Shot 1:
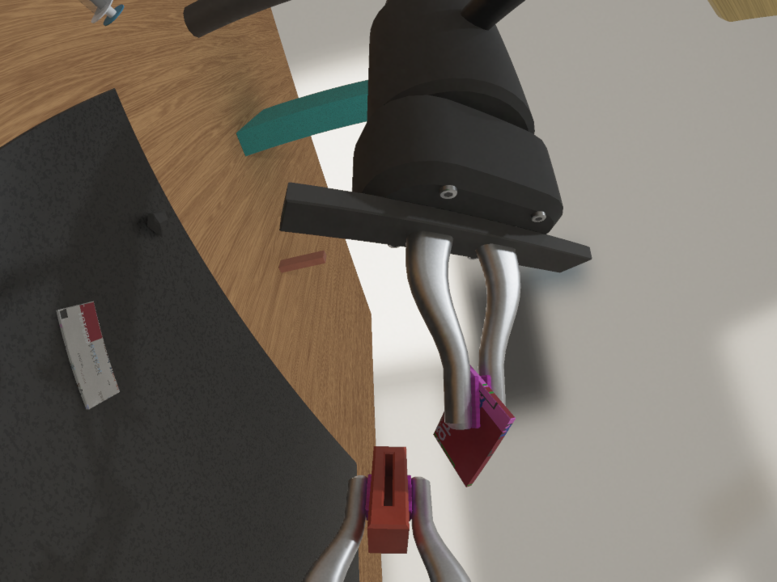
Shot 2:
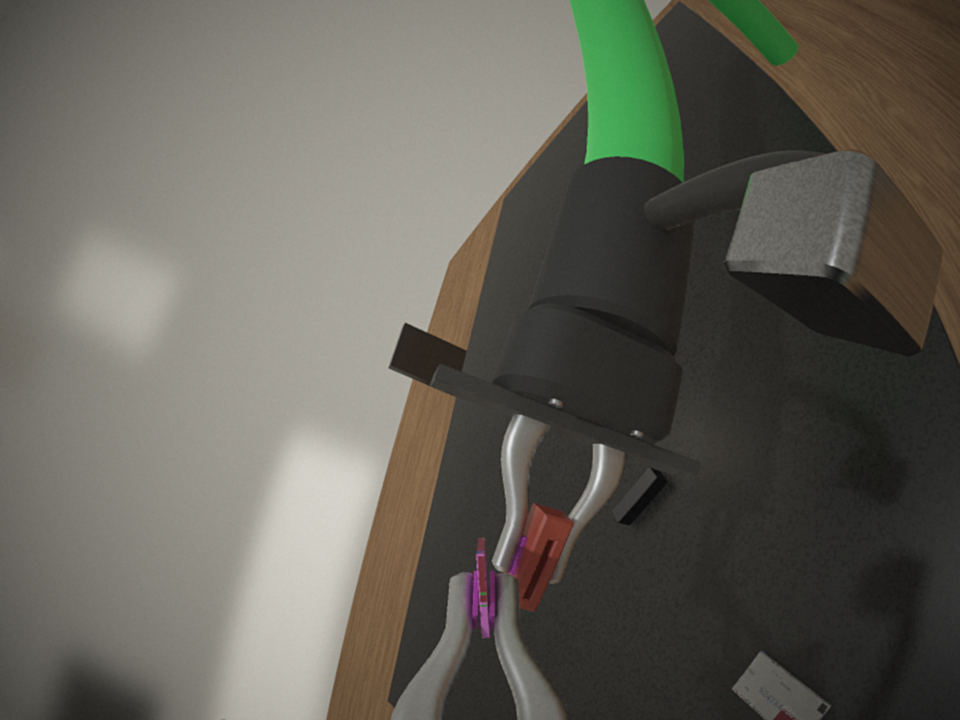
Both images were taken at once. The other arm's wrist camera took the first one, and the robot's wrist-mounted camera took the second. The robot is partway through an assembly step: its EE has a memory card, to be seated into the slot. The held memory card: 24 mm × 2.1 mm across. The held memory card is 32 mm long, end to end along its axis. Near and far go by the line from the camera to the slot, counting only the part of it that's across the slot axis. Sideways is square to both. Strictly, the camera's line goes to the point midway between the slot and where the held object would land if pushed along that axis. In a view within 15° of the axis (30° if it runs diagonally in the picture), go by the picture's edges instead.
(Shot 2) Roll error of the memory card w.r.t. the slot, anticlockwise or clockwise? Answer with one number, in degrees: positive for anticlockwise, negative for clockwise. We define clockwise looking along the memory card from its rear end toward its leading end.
24
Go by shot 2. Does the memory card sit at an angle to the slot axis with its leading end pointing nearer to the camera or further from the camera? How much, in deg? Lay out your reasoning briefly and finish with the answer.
Leading end at x=483, y=571
30 mm back along its center line: x=483, y=595
If it were straight, that would be at x=501, y=615
The difference has a component of 23.6 px nearer to the camera
At about 3.05 px/mm, that's 23.6 / 3.05 = 7.7 mm
Its rear end leans asin(7.7 / 30) = 15° that way, so its leading end points further from the camera
=> Further, 15 degrees
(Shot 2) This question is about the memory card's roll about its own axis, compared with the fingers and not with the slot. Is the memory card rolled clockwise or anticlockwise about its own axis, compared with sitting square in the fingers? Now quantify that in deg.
Anticlockwise, 5 degrees
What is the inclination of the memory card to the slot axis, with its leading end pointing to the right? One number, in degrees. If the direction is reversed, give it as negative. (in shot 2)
3
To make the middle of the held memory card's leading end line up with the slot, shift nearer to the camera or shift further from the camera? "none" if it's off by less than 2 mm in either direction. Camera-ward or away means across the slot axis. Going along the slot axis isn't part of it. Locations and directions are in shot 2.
Further
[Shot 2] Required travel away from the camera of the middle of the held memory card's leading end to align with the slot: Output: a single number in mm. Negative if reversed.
12.5
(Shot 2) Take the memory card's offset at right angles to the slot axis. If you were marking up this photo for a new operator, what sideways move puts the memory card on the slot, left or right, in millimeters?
Right, 17.0 mm
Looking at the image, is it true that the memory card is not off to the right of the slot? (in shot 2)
Yes
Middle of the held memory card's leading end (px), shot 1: x=451, y=459
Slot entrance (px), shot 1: x=388, y=477
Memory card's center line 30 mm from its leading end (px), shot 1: x=486, y=395
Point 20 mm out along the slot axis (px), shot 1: x=389, y=431
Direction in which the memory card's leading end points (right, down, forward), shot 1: [-0.23, 0.89, 0.40]
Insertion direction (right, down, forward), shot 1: [-0.01, 0.96, 0.27]
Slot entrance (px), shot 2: x=539, y=571
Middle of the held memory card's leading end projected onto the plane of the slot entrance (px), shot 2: x=481, y=566
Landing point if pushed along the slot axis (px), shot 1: x=449, y=468
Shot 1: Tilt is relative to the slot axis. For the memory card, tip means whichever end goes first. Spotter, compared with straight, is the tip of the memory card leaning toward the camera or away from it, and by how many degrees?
Away from the camera, 6°
